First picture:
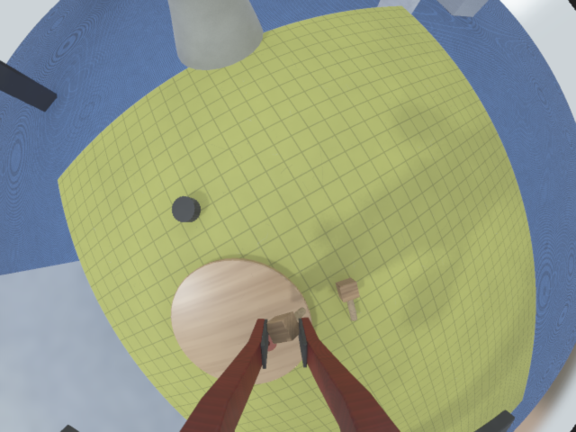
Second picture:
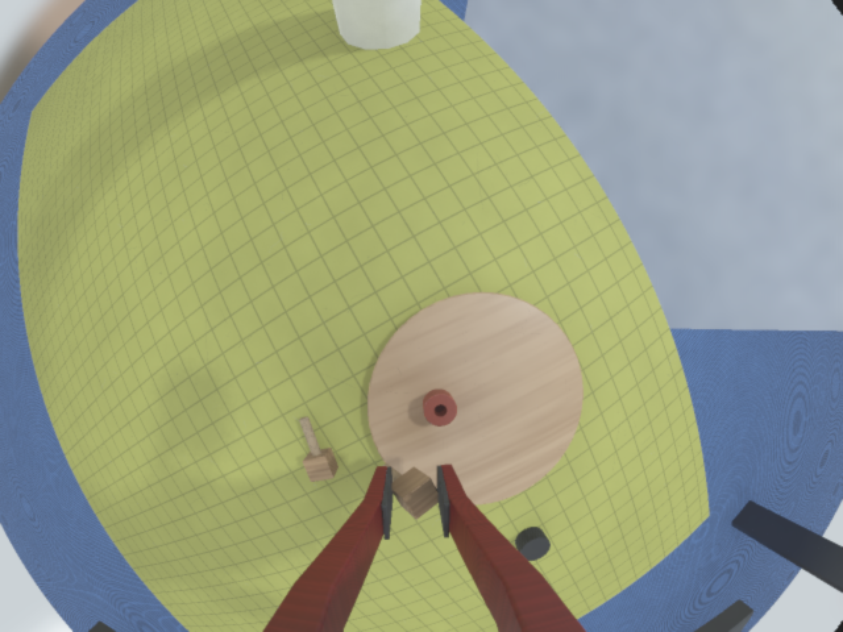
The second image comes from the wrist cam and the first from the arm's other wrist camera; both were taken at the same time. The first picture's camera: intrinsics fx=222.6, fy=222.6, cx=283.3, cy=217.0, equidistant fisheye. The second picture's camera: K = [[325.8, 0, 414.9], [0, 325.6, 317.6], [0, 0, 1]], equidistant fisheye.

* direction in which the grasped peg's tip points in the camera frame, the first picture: [0.47, -0.01, 0.88]
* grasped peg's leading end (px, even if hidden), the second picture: (385, 468)
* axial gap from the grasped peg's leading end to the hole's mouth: 0.32 cm
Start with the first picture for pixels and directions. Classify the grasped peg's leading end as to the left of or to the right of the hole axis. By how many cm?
2.72 cm right
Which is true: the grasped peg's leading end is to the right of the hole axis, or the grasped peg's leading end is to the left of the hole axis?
right
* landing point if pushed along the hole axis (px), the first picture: (302, 309)
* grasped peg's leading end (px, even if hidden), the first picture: (302, 310)
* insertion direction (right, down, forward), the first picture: [-0.02, 0.02, 1.00]
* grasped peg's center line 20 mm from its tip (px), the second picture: (405, 485)
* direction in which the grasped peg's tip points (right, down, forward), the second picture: [-0.50, 0.04, 0.86]
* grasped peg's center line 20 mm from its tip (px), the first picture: (289, 322)
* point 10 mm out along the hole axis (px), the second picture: (442, 416)
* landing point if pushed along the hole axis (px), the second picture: (385, 466)
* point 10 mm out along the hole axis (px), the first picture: (265, 350)
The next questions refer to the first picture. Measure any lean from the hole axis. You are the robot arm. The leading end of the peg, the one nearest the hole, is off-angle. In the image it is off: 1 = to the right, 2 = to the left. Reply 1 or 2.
1
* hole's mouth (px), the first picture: (266, 343)
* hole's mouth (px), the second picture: (440, 410)
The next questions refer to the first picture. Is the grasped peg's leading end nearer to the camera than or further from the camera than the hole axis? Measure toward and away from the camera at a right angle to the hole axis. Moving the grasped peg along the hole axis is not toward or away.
nearer
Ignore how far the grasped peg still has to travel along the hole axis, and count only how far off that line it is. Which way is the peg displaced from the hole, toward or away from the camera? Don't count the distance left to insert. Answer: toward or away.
toward
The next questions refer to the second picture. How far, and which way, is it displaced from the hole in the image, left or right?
26.9 mm left
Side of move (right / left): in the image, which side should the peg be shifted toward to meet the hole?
Right
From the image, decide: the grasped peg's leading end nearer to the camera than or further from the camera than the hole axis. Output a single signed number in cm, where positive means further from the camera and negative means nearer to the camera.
2.83
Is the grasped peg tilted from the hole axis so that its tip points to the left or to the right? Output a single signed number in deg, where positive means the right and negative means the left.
-29
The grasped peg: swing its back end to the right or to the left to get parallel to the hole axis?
left
